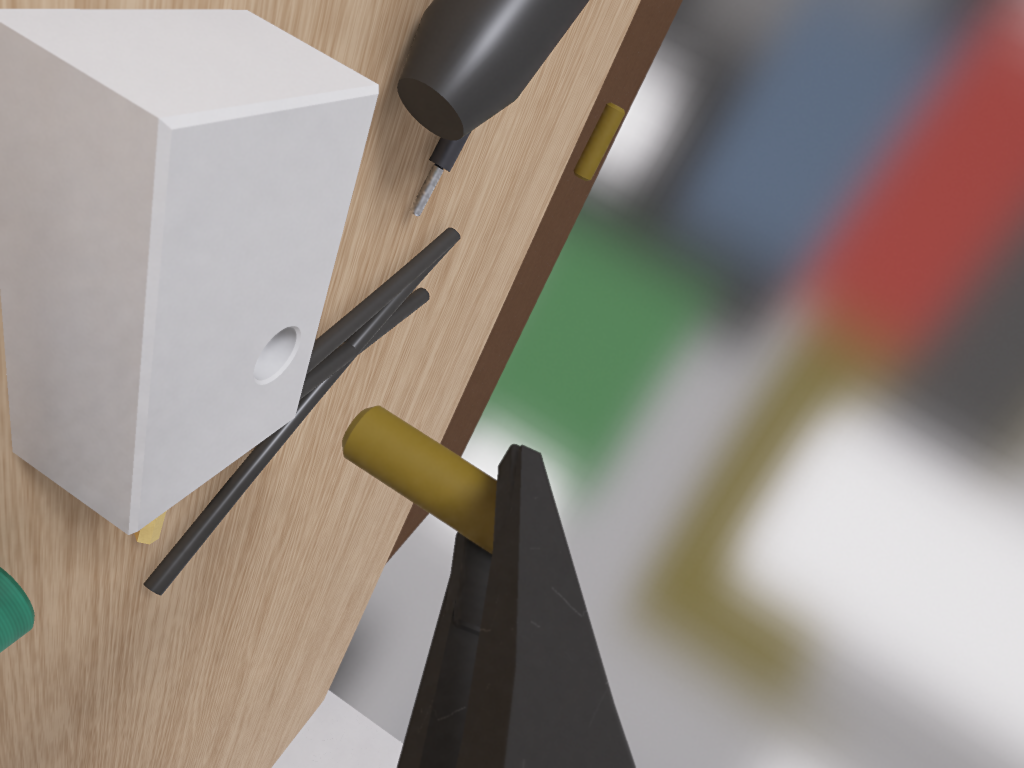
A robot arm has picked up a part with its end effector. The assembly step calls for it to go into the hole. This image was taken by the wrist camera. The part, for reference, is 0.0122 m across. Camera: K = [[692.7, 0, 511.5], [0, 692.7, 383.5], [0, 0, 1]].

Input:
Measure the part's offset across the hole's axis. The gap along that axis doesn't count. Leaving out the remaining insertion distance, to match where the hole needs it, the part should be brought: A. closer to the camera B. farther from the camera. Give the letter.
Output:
B
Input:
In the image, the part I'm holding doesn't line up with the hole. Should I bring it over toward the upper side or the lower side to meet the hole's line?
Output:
upper
